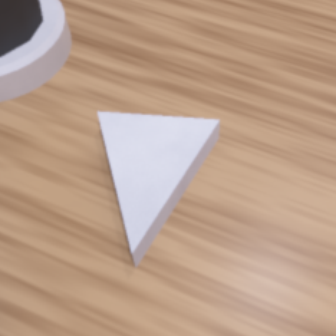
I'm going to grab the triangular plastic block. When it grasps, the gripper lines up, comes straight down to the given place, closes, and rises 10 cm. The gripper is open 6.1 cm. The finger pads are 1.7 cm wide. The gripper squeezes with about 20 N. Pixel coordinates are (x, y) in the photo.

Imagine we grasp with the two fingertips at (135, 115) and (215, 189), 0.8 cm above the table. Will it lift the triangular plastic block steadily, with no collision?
No.
